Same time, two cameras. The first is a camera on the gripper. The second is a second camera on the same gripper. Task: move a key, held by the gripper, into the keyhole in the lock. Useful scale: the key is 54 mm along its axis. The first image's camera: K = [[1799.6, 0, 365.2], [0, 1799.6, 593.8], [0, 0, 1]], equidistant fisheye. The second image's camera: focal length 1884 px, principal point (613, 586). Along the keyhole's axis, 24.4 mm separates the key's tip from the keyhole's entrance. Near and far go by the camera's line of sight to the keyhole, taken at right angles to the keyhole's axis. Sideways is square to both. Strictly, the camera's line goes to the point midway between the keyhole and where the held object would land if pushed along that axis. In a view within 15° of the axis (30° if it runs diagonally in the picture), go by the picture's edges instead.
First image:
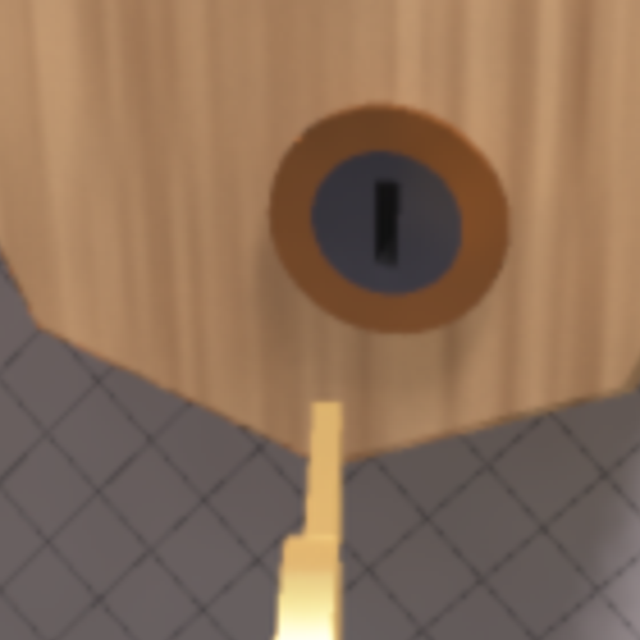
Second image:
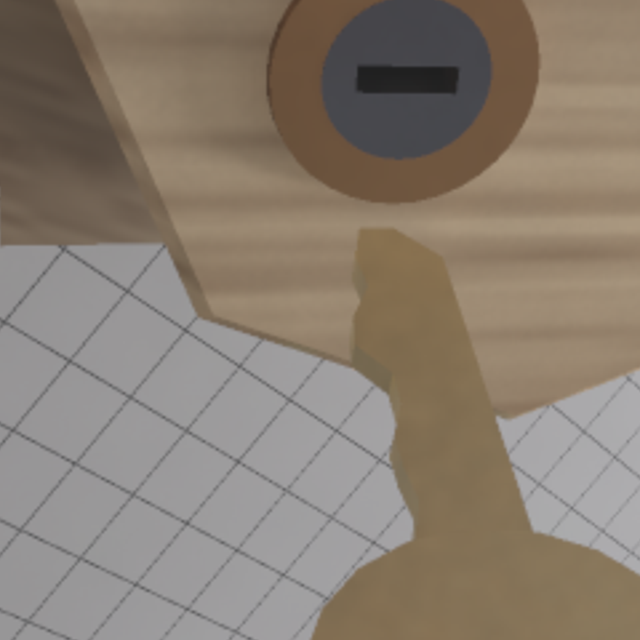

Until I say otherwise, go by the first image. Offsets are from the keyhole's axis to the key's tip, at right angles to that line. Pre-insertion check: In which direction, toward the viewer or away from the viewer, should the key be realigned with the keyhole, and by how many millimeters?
Toward the viewer, 7.3 mm
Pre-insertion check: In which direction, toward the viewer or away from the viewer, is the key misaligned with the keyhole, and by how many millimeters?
Away from the viewer, 7.3 mm
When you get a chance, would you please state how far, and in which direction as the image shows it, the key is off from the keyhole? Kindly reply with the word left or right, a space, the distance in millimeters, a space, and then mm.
right 4.8 mm
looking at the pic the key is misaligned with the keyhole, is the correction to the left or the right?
to the left
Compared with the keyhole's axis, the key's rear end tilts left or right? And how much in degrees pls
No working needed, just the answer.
12° right
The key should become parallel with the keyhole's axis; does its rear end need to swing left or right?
left
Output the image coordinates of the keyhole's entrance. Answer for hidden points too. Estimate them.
(386, 224)
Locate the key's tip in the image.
(329, 430)
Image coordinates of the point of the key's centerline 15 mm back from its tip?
(323, 526)
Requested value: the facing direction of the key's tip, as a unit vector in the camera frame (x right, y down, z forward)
[0.01, -0.56, 0.83]
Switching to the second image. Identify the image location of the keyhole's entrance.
(407, 79)
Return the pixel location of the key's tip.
(374, 239)
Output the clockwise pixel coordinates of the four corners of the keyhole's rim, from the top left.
(357, 65), (459, 67), (456, 93), (355, 92)
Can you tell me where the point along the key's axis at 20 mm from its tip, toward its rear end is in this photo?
(438, 450)
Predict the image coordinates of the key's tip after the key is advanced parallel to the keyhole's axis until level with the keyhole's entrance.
(301, 88)
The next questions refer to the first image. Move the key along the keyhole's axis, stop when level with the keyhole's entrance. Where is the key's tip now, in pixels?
(395, 310)
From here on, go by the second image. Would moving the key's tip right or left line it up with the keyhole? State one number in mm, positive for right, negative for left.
7.9
